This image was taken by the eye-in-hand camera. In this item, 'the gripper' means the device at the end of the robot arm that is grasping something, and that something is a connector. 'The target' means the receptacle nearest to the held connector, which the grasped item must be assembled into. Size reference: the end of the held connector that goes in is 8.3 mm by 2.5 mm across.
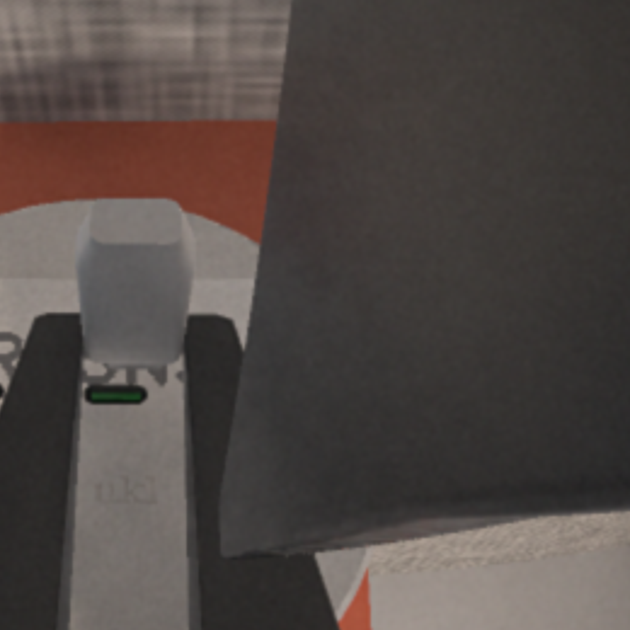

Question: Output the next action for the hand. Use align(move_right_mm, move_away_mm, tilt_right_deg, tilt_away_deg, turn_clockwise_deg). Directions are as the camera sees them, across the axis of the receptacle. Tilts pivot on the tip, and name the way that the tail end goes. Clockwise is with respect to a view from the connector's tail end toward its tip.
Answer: align(-2.9, -1.5, -3, 3, 1)
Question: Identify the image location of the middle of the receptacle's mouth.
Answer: [115, 394]
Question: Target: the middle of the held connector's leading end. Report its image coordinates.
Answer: [133, 360]
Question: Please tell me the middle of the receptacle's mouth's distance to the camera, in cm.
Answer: 12.2 cm
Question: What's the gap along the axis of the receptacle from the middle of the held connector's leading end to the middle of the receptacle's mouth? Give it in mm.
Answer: 7.2 mm
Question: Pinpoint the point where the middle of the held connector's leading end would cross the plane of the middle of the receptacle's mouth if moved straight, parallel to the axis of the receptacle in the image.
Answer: [135, 381]
